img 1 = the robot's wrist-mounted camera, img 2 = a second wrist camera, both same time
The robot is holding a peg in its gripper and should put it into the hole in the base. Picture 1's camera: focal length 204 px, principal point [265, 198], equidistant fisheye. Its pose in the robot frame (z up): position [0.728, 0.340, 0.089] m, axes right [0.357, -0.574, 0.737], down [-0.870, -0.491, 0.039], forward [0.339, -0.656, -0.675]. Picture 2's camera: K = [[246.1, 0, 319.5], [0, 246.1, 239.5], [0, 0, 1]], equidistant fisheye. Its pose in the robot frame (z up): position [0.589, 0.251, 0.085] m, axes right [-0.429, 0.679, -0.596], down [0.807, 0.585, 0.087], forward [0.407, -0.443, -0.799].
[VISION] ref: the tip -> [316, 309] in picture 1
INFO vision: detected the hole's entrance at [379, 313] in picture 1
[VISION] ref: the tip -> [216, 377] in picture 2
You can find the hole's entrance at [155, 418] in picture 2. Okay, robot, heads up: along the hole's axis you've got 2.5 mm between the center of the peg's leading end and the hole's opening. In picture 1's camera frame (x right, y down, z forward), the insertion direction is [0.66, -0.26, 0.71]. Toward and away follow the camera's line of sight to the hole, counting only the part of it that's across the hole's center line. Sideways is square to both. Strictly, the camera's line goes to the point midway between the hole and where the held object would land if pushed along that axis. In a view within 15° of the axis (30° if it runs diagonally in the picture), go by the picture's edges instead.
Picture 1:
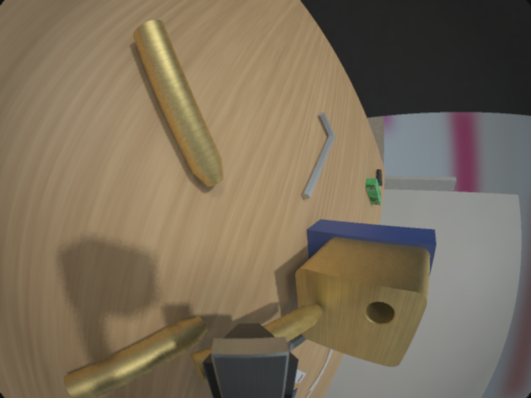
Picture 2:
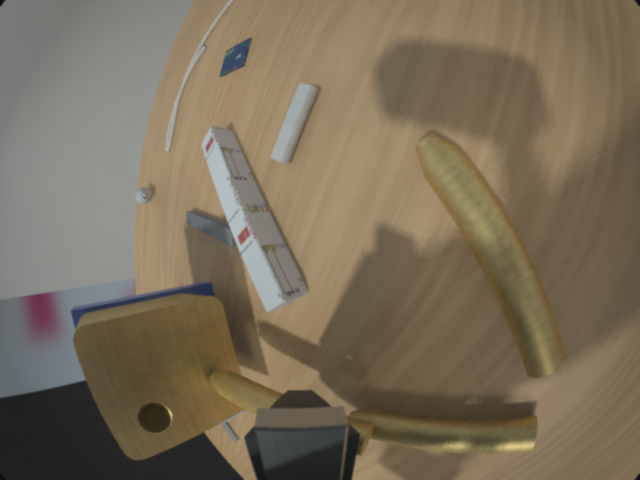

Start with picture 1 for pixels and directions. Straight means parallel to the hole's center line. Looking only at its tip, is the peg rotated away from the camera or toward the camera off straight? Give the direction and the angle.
Away from the camera, 8°
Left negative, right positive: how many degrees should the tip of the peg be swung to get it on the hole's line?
-13°
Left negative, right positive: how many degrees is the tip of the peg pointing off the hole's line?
13°
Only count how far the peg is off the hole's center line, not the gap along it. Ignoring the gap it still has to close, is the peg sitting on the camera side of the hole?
No
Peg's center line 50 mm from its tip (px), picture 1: [254, 344]
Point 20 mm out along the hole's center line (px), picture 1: [368, 339]
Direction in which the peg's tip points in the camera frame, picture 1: [0.79, -0.05, 0.61]
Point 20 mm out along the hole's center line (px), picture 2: [168, 438]
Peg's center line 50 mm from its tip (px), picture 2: [295, 415]
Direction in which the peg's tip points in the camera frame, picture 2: [-0.89, -0.04, 0.45]
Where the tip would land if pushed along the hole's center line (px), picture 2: [214, 375]
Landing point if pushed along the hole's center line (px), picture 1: [318, 307]
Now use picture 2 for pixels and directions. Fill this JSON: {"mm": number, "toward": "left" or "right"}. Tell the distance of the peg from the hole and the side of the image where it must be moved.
{"mm": 41.7, "toward": "left"}
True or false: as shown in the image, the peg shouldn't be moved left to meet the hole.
False
